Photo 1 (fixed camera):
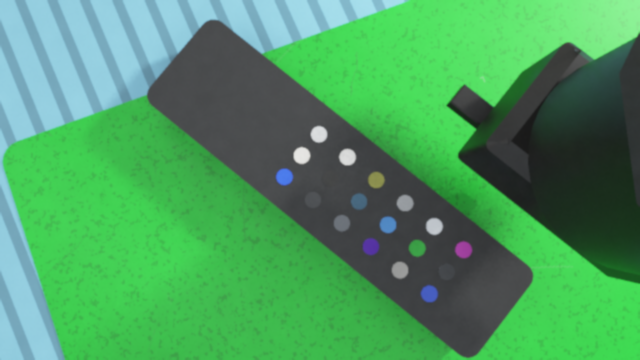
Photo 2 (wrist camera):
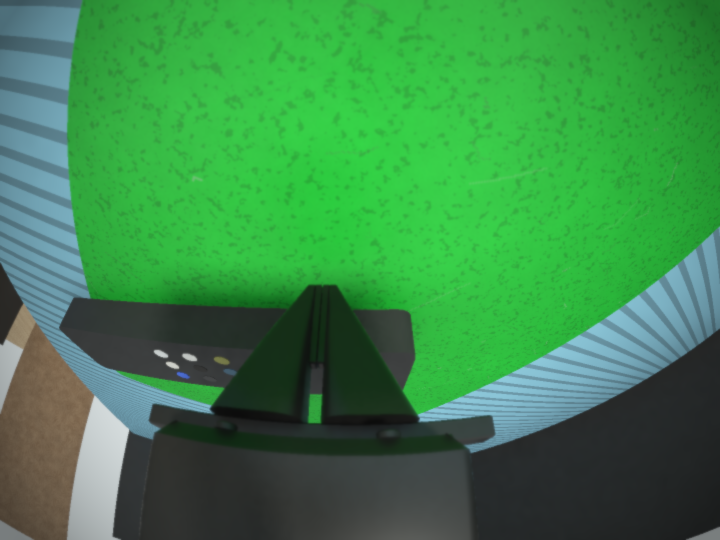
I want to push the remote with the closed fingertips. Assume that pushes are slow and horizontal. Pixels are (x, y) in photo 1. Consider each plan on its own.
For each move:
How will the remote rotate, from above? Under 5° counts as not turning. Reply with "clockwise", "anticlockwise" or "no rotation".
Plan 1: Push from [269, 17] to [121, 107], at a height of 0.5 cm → anticlockwise
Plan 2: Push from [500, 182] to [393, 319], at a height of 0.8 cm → clockwise
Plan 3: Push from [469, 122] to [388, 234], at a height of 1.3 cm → clockwise
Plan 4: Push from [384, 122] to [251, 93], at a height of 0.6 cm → anticlockwise
